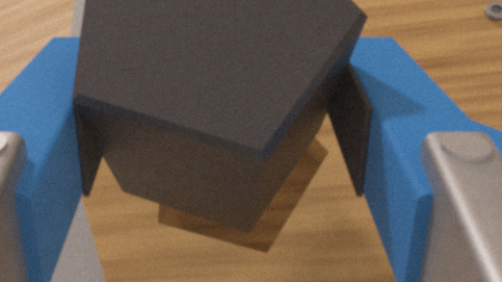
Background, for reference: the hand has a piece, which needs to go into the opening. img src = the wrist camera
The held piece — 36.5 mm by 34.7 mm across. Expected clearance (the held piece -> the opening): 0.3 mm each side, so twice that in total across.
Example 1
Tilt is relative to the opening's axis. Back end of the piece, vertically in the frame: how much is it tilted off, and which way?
2°, down

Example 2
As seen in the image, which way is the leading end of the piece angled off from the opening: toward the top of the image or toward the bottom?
top

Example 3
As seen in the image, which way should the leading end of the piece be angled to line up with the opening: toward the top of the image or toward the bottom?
bottom

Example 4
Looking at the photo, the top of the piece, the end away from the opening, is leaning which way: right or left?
right

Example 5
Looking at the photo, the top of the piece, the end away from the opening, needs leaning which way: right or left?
left
